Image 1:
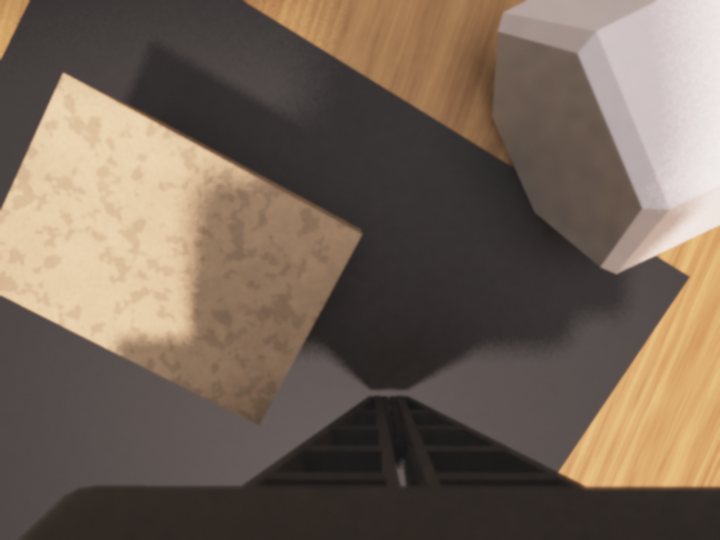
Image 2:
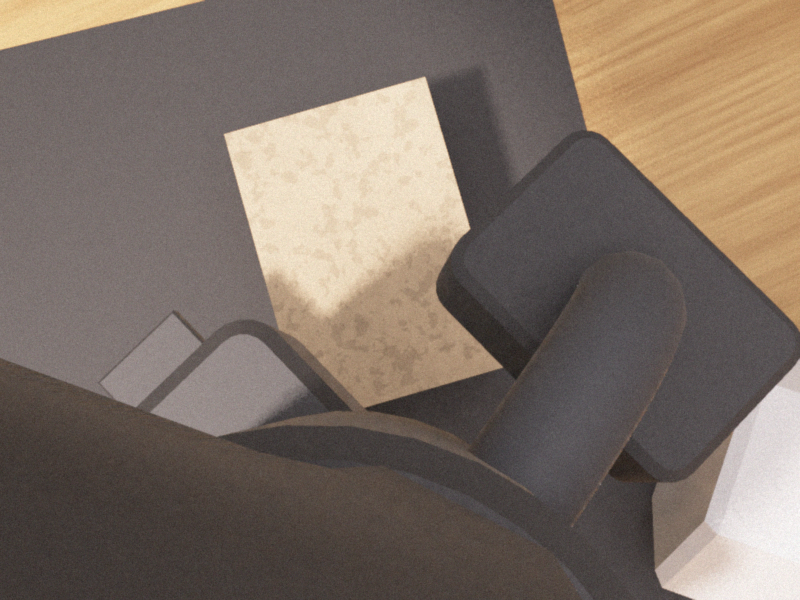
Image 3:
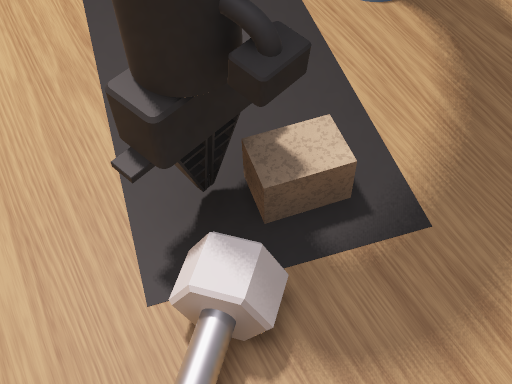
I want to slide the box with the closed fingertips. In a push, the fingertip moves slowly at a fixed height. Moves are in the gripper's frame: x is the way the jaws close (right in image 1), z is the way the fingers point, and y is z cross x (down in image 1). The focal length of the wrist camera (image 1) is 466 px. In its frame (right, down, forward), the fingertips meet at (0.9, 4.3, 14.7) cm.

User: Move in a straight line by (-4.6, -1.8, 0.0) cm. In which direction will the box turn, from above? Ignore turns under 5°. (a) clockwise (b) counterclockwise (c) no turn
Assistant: a

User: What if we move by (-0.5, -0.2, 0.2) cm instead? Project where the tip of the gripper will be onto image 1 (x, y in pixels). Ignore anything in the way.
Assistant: (372, 397)

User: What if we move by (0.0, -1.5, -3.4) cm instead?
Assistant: (398, 402)

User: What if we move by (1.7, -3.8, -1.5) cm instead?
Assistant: (454, 293)

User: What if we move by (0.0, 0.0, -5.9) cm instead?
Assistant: (409, 530)

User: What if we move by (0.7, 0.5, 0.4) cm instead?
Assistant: (408, 416)
